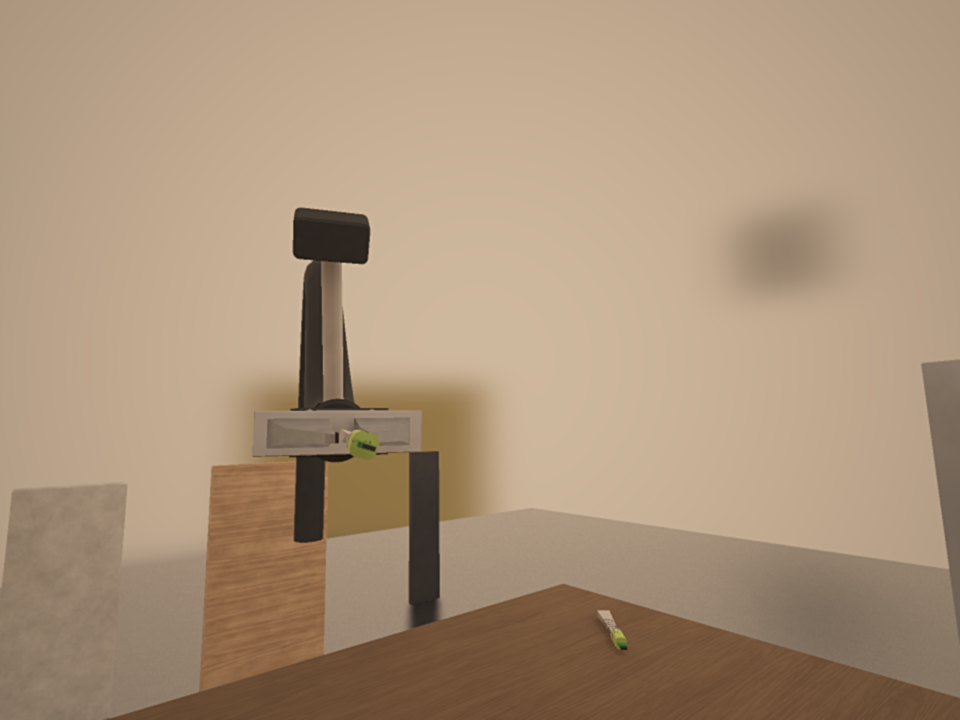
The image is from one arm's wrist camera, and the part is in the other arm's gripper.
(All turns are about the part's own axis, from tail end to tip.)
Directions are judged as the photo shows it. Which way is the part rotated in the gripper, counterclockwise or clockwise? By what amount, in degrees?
18.0° clockwise

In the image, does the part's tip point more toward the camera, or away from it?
Toward

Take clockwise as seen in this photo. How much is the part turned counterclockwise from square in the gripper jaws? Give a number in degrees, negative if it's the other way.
-18.0
